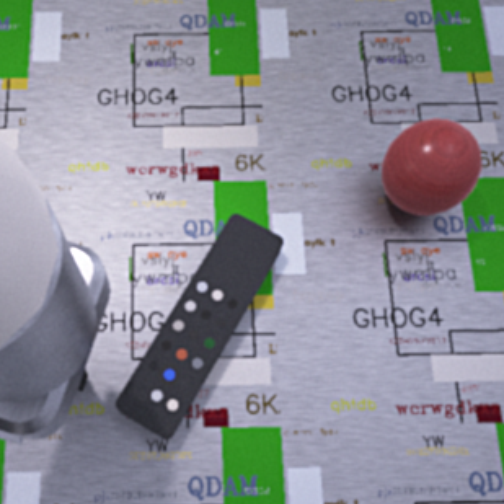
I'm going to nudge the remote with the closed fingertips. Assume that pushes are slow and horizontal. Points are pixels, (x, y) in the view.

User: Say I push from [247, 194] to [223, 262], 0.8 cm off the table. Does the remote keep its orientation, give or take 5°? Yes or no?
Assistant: Yes

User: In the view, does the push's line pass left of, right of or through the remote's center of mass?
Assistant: Through it

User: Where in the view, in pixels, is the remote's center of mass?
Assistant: [202, 323]
